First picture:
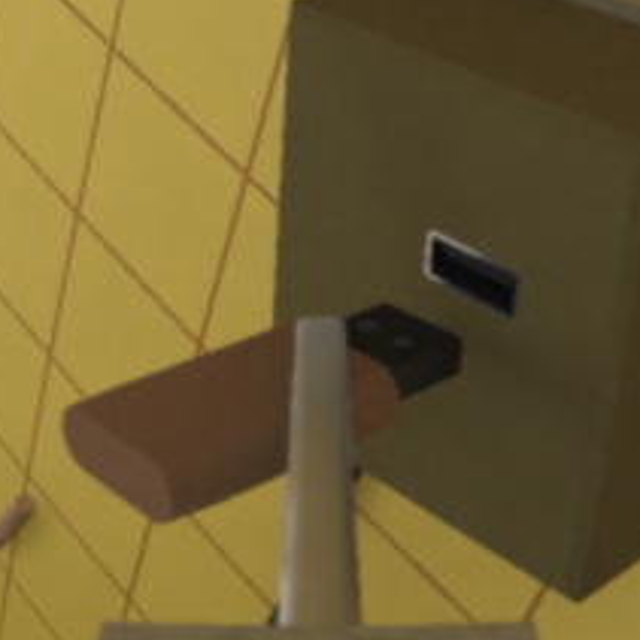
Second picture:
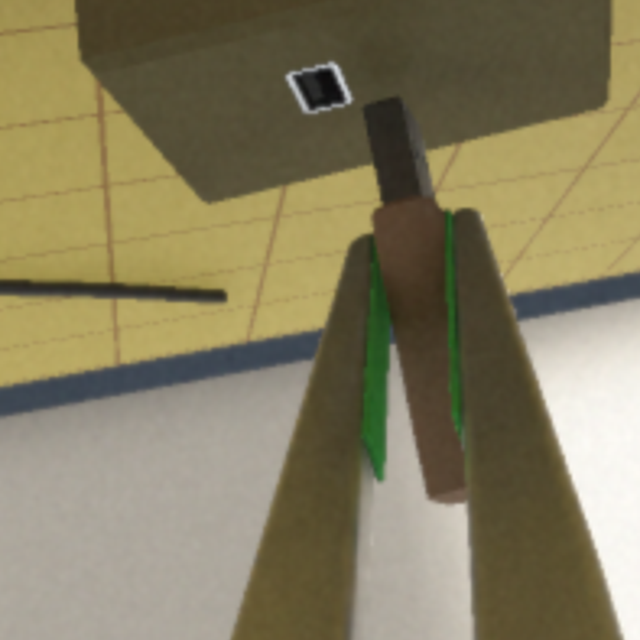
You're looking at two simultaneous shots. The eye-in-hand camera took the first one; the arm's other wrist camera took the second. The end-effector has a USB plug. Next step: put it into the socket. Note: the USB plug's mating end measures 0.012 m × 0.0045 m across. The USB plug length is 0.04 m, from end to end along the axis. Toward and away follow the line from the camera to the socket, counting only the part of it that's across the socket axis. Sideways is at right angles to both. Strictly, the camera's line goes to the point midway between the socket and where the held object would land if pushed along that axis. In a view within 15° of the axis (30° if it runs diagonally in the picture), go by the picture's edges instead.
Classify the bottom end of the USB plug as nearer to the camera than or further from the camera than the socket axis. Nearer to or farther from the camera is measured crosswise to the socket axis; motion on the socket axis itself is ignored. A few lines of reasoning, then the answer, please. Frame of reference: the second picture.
The second picture: tip at (391, 114), socket at (320, 88)
The first picture: tip at (423, 336), socket at (471, 274)
Let g be the gap along the axis, d the offset away from the second picture's camera, and s the offset to the right in the second picture
s ≈ 7.4 mm
In the second picture it looks 4.5 mm out along the axis: 0.93 g + 0.37 d - 0.01 s = 4.5
In the first picture it looks 4.0 mm across the axis (down is positive): -0.71 d + 0.71 s = 4.0
Solving: g = 4.2 mm, d = 1.8 mm
So: Further

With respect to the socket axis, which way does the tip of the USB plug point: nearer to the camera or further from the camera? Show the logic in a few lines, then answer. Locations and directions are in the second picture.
If it were straight, the USB plug would be seen about 70° from end-on
It's seen about 72° from end-on
Its back end leans 72 - 70 = 2° further from the camera, so its tip points nearer to the camera
So: Nearer

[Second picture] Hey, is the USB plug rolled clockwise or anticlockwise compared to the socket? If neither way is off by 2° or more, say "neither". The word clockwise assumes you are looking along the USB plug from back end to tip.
Anticlockwise
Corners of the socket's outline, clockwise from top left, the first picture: (432, 234), (517, 276), (512, 315), (428, 272)
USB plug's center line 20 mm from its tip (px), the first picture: (281, 396)
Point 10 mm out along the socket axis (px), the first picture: (406, 303)
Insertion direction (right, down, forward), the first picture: [0.73, -0.14, 0.67]
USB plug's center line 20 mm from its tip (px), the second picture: (428, 290)
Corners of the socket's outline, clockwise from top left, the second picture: (290, 74), (331, 64), (348, 101), (309, 111)
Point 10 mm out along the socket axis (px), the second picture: (335, 172)
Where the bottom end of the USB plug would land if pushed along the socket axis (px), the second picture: (384, 80)
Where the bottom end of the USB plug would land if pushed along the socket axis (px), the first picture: (449, 324)
